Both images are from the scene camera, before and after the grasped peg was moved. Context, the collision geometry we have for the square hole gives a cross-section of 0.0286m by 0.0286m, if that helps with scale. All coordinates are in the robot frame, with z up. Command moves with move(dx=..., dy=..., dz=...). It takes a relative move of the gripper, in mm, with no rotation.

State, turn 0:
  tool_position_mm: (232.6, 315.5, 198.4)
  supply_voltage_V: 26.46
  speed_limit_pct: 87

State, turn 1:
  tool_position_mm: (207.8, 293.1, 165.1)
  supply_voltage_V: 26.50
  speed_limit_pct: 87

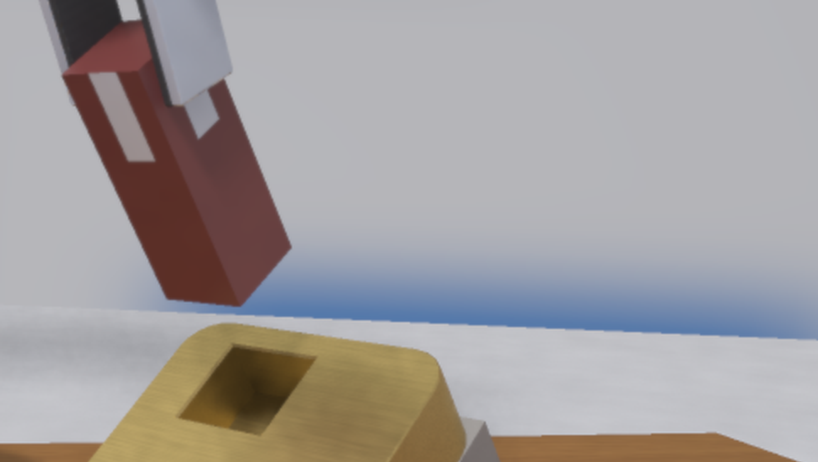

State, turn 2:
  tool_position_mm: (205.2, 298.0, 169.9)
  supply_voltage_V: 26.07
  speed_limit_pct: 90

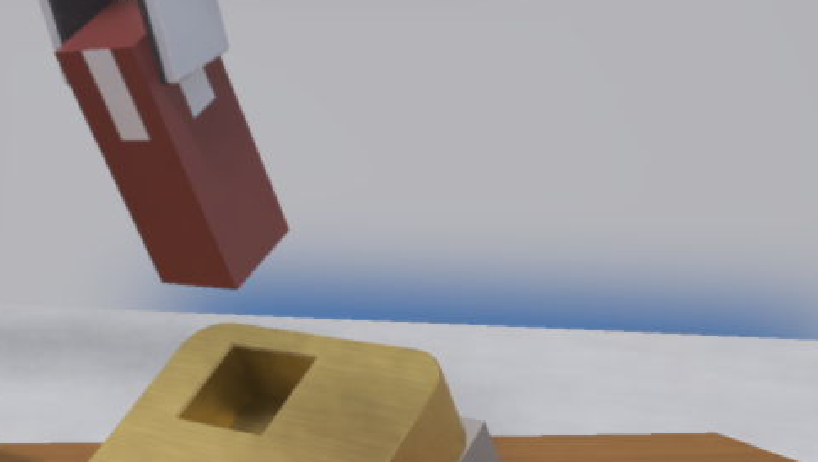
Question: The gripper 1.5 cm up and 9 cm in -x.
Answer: move(dx=-90.0, dy=0.0, dz=15.0)
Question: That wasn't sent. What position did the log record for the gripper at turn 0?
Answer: (232.6, 315.5, 198.4)
